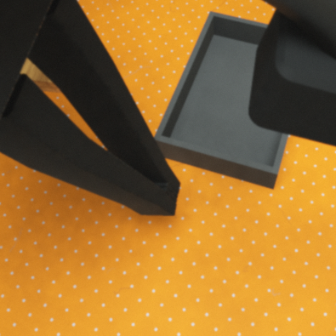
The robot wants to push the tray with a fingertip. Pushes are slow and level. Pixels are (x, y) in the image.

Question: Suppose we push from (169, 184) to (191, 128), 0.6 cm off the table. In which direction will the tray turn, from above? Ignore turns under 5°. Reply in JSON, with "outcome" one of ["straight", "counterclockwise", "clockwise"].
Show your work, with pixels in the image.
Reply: In the image, it goes mostly up.
The center of mass is at (239, 96).
The push's line passes left of the center of mass.
Pushing up, left of the center of mass, turns it clockwise.
Answer: {"outcome": "clockwise"}
